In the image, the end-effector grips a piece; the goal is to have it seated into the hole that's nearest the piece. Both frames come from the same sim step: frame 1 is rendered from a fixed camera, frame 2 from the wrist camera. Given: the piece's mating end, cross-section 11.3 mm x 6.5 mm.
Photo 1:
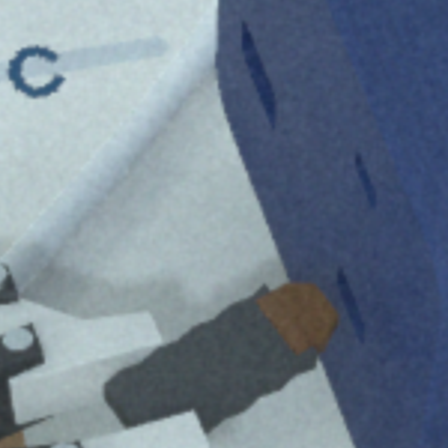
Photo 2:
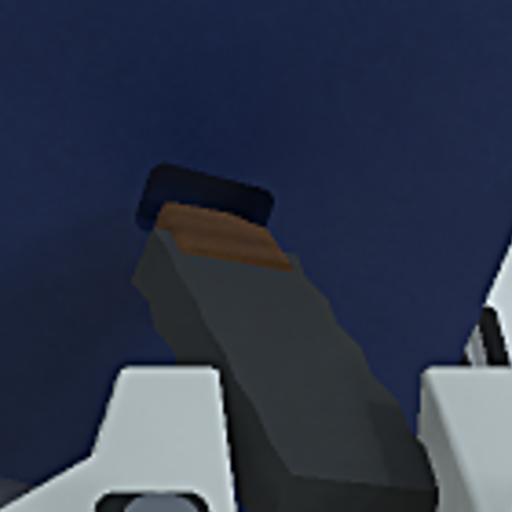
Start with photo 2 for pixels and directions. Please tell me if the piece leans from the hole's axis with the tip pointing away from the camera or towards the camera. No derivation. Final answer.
Towards
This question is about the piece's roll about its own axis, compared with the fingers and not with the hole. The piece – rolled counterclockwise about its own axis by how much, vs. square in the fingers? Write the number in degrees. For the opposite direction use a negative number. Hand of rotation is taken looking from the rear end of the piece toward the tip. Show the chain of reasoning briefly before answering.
Across its tip, its midline runs from (183, 245) to (199, 207)
Square in the fingers, that would run from (190, 245) to (191, 207)
So it's rolled about 21° clockwise
=> -21
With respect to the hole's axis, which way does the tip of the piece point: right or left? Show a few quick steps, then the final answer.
Tip at (191, 226)
30 mm back along its center line: (321, 446)
If it were straight, that would be at (210, 428)
The difference has a component of 108.8 px right
At about 13.85 px/mm, that's 108.8 / 13.85 = 7.9 mm
Its rear end leans asin(7.9 / 30) = 15° that way, so its tip points left
=> Left
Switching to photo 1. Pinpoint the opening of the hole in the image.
(351, 305)
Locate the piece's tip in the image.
(325, 304)
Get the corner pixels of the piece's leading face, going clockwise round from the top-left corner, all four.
(313, 281), (340, 316), (337, 327), (311, 293)
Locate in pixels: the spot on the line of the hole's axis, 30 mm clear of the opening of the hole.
(165, 357)
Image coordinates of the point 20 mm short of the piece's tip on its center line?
(219, 369)
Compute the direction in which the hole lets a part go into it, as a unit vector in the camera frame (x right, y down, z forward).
[0.95, -0.27, 0.18]
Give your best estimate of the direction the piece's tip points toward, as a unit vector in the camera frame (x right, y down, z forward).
[0.82, -0.49, 0.30]
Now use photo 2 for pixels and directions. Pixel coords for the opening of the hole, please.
(204, 210)
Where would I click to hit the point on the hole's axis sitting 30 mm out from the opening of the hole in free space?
(227, 401)
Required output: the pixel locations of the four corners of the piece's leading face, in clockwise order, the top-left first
(164, 201), (233, 213), (216, 251), (148, 239)
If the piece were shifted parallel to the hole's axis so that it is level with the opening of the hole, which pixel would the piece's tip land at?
(189, 207)
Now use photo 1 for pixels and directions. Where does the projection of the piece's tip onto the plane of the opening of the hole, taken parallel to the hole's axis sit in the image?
(347, 298)
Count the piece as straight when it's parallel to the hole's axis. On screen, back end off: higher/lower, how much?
Lower, 15°
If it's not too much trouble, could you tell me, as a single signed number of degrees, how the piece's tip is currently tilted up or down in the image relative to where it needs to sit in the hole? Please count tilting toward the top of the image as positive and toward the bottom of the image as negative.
+15°
